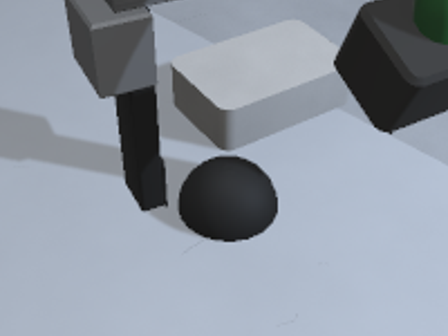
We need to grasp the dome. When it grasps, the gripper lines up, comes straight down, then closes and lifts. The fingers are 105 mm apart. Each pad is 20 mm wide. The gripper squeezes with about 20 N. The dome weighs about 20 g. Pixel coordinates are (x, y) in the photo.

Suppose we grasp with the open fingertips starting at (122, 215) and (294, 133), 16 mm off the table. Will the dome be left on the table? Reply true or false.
true
